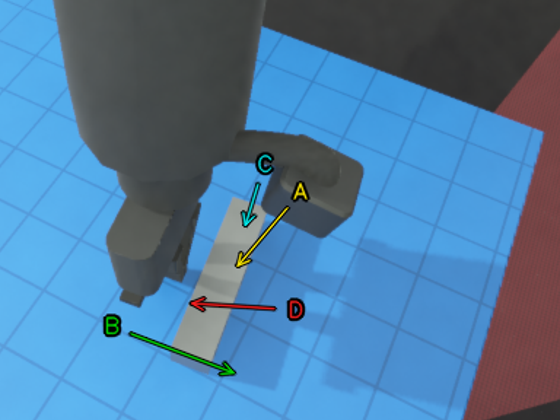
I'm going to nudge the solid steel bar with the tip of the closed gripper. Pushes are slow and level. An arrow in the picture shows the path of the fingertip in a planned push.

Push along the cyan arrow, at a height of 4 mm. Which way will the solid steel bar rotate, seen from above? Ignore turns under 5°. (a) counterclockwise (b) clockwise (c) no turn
c
